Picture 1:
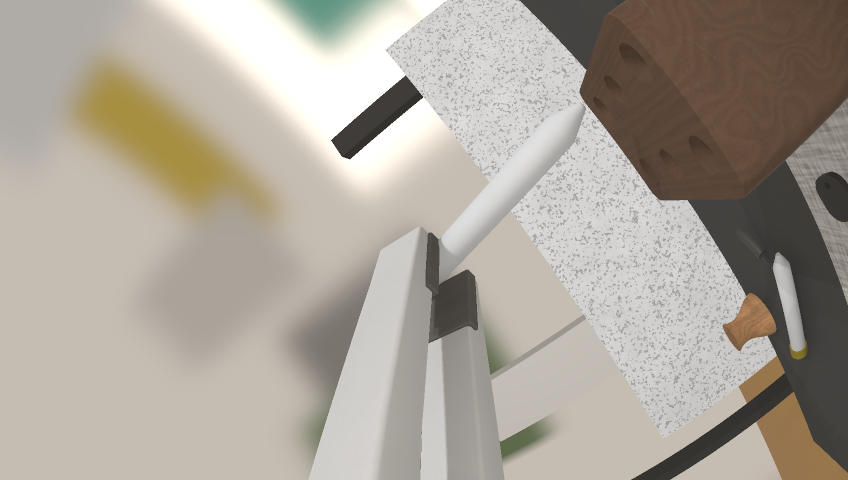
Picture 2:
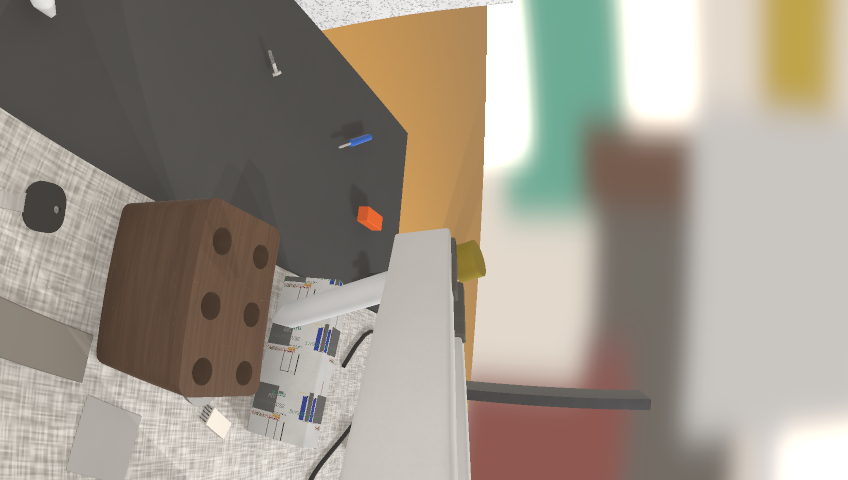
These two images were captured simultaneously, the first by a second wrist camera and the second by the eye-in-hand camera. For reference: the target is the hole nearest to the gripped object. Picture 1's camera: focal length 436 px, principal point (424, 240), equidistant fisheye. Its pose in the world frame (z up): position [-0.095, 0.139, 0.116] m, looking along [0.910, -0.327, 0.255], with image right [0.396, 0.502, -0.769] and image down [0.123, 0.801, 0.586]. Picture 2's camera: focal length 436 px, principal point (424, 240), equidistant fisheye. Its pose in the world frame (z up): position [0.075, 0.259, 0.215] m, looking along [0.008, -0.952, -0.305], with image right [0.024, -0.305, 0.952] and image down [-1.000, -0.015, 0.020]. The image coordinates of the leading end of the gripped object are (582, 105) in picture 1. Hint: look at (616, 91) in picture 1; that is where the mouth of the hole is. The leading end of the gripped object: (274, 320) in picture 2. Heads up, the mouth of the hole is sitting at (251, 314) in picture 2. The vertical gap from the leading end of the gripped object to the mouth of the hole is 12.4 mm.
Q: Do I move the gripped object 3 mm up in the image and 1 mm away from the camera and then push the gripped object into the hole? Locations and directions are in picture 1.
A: No. That move goes the wrong way. Tilt the gripped object's rear end 10.4° up in the image and 16.3° towards the camera, pivoting on its leading end. Shift the gripped object 3 mm down in the image and 1 mm away from the camera. Then push it straight in.

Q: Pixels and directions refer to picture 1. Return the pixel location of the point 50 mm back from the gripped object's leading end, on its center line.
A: (487, 210)

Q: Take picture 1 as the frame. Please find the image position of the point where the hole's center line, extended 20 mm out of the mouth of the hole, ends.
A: (570, 126)

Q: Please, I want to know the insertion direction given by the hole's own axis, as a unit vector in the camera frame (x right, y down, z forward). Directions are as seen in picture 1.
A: [0.77, -0.59, -0.26]

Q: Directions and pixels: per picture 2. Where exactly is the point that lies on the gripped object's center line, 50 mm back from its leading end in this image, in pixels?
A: (356, 295)

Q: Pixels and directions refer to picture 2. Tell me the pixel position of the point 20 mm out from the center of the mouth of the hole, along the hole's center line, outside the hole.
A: (283, 319)

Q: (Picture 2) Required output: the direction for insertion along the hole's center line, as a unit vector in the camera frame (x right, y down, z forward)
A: [-0.95, -0.02, 0.31]

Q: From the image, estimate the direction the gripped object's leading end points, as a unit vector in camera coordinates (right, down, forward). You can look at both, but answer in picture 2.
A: [-0.88, 0.30, 0.35]

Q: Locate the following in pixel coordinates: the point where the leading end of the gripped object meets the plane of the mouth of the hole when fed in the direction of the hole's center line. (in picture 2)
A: (255, 317)

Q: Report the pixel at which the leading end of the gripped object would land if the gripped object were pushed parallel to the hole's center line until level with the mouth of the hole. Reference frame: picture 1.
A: (611, 83)

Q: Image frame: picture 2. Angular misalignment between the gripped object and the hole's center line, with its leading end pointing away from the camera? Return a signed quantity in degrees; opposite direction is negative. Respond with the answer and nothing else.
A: 8.5

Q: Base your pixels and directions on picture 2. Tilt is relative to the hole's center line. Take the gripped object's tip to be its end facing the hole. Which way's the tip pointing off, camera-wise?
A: Away from the camera.
